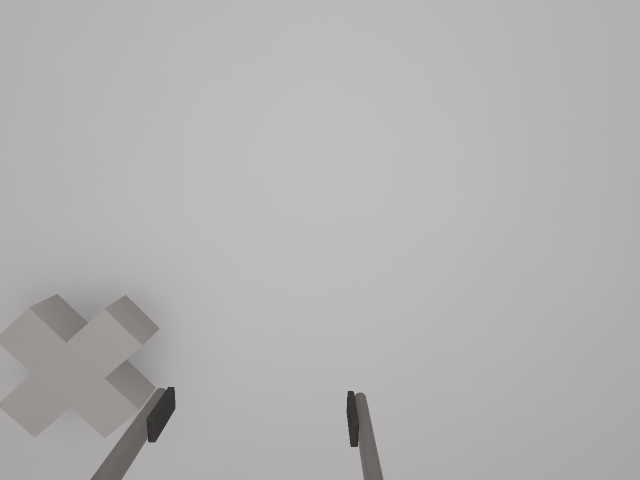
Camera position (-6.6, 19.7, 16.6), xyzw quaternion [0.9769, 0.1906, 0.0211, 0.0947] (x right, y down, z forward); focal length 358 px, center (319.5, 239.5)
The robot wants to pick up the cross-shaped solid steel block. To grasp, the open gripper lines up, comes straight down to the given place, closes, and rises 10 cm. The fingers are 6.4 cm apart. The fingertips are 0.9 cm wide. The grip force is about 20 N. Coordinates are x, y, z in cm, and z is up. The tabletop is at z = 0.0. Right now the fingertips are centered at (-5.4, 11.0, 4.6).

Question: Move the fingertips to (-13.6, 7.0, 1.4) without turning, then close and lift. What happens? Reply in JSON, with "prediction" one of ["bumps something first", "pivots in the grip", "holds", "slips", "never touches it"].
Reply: {"prediction": "holds"}
